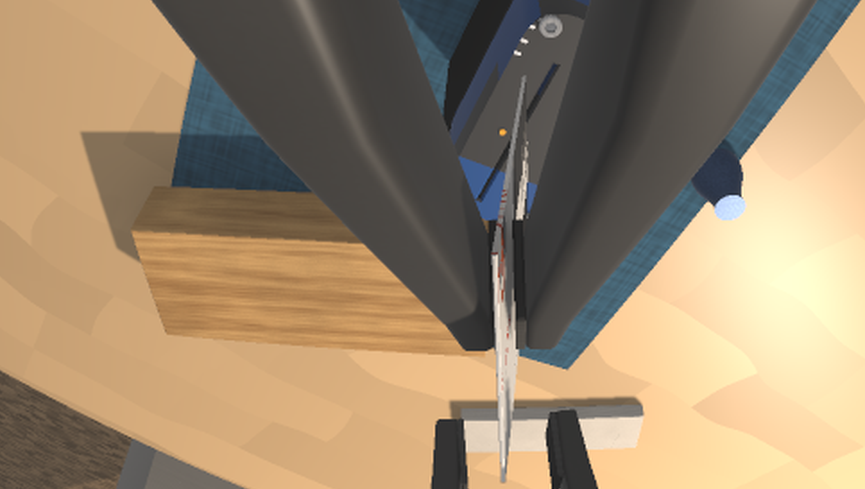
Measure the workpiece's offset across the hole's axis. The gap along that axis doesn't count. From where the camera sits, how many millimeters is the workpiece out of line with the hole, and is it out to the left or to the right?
2.6 mm, to the right

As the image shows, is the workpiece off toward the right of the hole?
Yes

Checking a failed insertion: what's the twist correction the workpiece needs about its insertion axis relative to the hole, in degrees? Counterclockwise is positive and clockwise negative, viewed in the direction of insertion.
-27°

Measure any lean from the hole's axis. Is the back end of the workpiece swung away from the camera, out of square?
No

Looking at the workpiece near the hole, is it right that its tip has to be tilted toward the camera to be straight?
Yes

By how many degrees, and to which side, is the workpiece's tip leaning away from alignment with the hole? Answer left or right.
5 degrees, right

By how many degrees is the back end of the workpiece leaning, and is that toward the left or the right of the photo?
5°, toward the left.

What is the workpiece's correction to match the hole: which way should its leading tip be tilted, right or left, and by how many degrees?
Left, 5 degrees

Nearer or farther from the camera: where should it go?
farther

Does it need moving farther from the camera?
Yes.

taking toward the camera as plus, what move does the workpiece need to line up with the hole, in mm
-4.8 mm
